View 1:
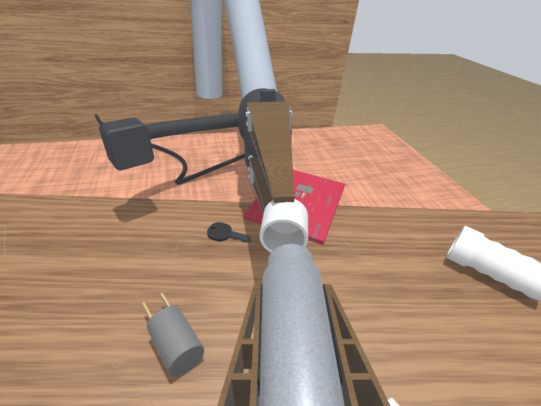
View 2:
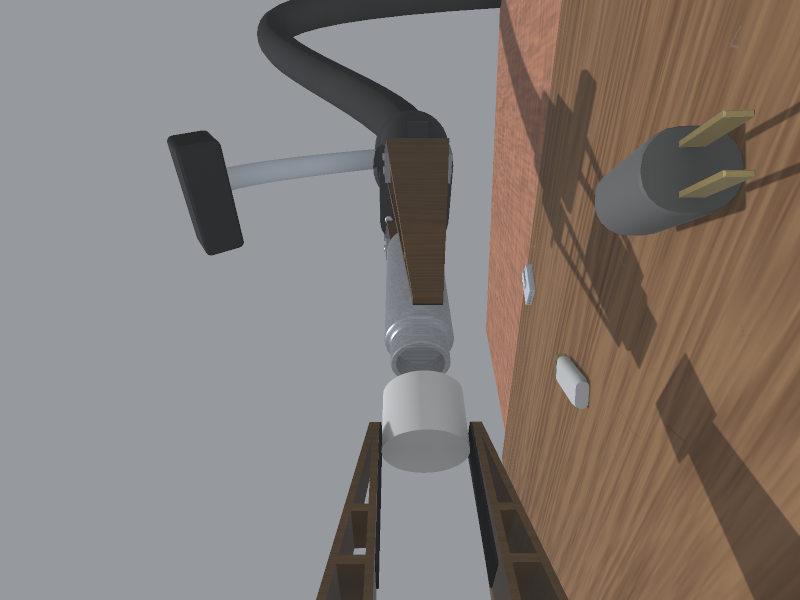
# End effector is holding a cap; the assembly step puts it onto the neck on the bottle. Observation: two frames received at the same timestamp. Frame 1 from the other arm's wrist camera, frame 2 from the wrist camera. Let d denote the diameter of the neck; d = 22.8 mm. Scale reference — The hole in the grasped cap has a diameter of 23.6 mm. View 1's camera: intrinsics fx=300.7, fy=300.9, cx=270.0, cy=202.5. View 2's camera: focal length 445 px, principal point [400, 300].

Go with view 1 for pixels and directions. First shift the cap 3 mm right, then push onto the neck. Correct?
Not yet. Tilt the cap's rear end 5 deg left, pivoting on its leading end. Then make that move, and slide it straight on.
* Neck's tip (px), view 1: [290, 260]
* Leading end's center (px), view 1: [283, 238]
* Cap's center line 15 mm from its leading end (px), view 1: [285, 222]
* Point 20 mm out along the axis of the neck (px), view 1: [288, 235]
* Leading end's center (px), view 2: [423, 394]
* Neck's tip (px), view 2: [420, 364]
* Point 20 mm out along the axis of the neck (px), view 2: [423, 406]
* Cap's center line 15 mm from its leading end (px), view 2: [424, 433]
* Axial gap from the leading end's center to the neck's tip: 17 mm
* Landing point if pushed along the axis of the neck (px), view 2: [420, 358]
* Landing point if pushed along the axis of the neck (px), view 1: [284, 260]
